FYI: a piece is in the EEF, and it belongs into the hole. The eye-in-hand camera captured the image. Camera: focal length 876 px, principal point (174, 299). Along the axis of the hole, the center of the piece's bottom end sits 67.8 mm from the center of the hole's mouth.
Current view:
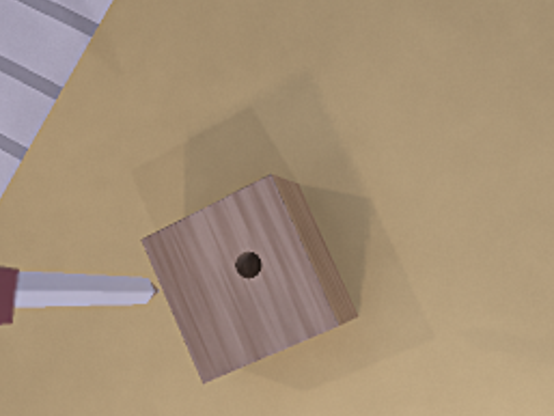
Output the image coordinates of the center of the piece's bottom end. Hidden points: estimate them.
(158, 290)
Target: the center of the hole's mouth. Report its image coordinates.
(248, 265)
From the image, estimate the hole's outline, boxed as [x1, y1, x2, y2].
[235, 251, 261, 278]
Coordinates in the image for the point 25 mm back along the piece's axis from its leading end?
(118, 290)
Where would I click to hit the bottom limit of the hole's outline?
(249, 278)
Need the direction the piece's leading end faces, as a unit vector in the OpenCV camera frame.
[0.35, 0.00, 0.94]
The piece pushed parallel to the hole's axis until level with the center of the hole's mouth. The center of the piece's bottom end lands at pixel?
(231, 282)
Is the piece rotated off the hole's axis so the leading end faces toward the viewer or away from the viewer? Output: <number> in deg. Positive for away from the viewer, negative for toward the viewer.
-1
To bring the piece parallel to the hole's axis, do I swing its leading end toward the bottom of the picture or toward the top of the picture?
Up
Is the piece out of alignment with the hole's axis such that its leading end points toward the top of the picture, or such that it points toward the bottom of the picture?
Down
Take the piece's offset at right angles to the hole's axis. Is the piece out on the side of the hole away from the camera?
Yes
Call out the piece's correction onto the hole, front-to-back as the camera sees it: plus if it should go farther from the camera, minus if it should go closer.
-6.1 mm
